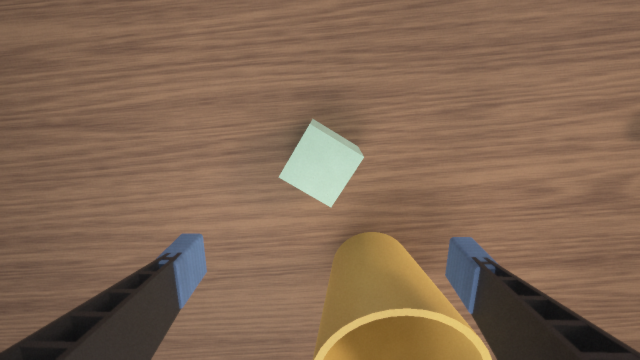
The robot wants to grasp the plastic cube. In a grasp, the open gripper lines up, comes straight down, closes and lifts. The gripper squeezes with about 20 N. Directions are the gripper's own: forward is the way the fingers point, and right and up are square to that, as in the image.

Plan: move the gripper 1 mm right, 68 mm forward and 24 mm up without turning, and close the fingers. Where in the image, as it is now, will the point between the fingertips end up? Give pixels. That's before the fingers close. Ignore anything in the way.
(328, 166)

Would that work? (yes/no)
yes

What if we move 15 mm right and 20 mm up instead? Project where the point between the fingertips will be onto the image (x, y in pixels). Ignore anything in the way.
(360, 214)

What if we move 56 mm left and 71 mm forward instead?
(242, 199)

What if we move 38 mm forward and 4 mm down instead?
(325, 227)

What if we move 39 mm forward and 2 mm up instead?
(325, 215)
